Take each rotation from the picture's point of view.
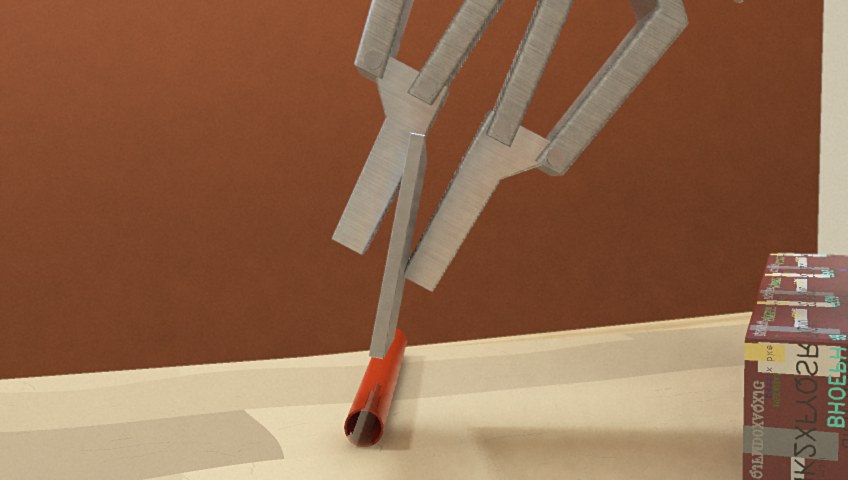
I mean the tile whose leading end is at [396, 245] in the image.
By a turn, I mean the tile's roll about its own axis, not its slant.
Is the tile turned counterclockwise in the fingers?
yes

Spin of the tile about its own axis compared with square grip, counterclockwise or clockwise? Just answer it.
counterclockwise

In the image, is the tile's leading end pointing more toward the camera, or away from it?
toward
